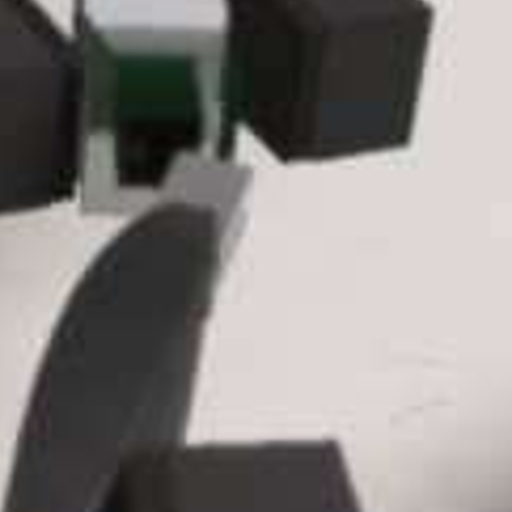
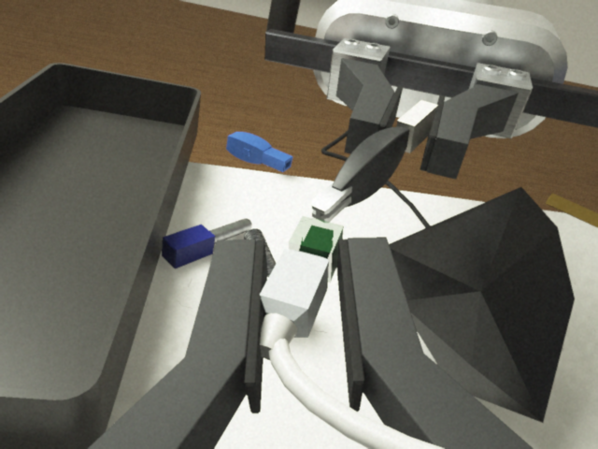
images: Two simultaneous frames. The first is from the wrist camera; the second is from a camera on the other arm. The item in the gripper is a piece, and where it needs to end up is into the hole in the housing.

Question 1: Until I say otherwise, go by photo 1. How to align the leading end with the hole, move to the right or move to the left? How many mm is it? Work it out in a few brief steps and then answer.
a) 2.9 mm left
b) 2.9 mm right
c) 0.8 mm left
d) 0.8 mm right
Leading end at [215, 185], hole at [160, 154]
Gap along the axis ≈ 5.3 mm
Pushed straight in, it lands at [207, 141]
Its miss has a component of 48.4 px to the right
Scale that way ≈ 16.49 px/mm
Offset = 48.4 / 16.49 = 2.9 mm
Final answer: a

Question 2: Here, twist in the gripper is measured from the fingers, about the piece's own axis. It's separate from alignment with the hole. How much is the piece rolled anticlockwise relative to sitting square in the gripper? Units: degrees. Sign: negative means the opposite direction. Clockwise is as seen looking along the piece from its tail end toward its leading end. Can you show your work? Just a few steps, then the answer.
Across its leading end, its midline runs from [186, 179] to [245, 192]
Square in the fingers, that would run from [185, 181] to [245, 189]
So it's rolled about 6° clockwise
Final answer: -6

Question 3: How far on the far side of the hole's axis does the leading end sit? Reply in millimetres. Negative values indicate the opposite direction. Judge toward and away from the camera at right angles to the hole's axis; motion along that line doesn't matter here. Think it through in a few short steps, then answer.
Photo 1: leading end at [215, 185], hole at [160, 154]
Photo 2: leading end at [318, 213], hole at [322, 235]
Let g be the gap along the axis, d the offset away from photo 1's camera, and s the offset to the right in photo 1
s ≈ 2.9 mm
In photo 1 it looks 2.3 mm out along the axis: 0.5 g + 0.86 d - 0.02 s = 2.3
In photo 2 it looks 4.0 mm out along the axis: 0.74 g - 0.67 d - 0.04 s = 4.0
Solving: g = 5.3 mm, d = -0.3 mm
Final answer: -0.3

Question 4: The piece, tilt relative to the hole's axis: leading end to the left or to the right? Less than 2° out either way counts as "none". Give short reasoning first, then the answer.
Leading end at [215, 185]
20 mm back along its center line: [130, 376]
If it were straight, that would be at [251, 386]
The difference has a component of 117.3 px to the left
At about 19.68 px/mm, that's 117.3 / 19.68 = 6.0 mm
Its tail end leans asin(6.0 / 20) = 17° that way, so its leading end points to the right
Final answer: right
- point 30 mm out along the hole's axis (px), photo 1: [202, 458]
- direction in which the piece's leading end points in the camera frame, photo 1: [0.31, -0.56, 0.77]
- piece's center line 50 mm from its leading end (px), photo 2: [420, 121]
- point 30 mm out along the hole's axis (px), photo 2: [358, 158]
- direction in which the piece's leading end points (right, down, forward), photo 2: [-0.62, 0.54, -0.57]
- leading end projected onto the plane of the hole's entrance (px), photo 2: [310, 229]

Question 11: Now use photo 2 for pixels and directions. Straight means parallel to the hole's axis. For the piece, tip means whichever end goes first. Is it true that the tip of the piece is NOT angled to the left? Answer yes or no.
no

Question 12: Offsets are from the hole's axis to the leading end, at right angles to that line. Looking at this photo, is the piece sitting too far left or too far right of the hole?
It's sitting too far left.
